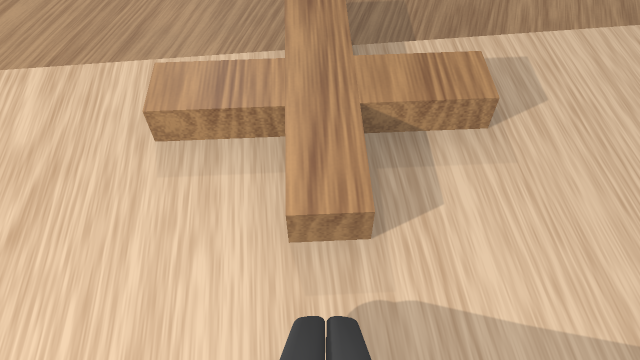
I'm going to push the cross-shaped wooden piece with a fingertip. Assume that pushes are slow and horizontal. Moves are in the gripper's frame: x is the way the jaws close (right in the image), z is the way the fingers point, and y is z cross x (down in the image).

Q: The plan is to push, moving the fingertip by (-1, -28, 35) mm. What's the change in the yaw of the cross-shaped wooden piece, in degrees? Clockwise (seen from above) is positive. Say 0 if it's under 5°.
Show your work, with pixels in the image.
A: The push goes from (325, 332) to (321, 151).
In the image, it goes mostly up.
The center of mass is at (320, 95).
The push's line passes through the center of mass.
Pushing up, through the center of mass, slides it with almost no turn.
Answer: 0
